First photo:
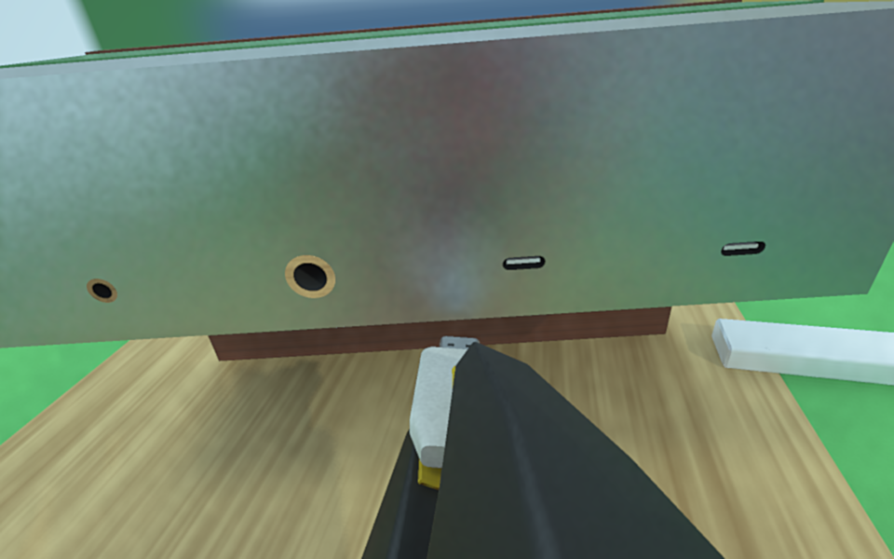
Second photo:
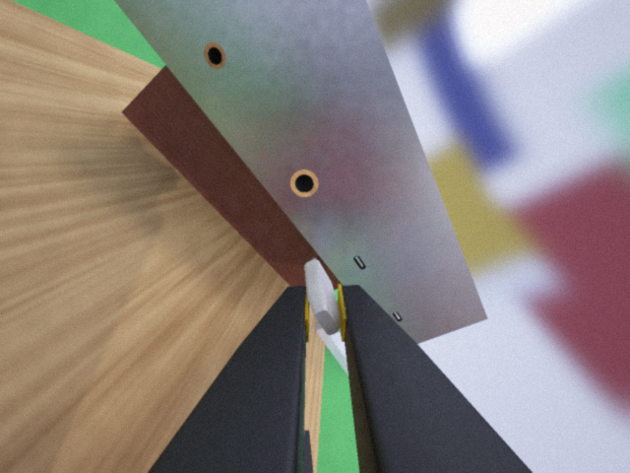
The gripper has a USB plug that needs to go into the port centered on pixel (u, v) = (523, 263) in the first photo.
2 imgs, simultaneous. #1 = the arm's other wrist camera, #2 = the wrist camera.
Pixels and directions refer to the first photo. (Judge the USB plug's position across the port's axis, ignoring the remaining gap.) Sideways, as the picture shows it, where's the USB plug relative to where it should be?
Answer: Too far left
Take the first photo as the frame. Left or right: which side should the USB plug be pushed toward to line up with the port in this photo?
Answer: right
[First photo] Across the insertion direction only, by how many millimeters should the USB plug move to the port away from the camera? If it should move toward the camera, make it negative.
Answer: -12.5 mm
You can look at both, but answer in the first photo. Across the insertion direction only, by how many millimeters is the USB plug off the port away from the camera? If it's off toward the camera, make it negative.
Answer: +12.5 mm
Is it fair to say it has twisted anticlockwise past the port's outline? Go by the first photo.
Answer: No
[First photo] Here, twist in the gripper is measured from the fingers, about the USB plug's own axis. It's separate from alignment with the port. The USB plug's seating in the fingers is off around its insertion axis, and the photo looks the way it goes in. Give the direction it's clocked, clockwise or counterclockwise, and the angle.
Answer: counterclockwise, 26°
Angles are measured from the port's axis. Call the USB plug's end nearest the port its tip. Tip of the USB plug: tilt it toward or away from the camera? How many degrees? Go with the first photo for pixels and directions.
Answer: Toward, 8°
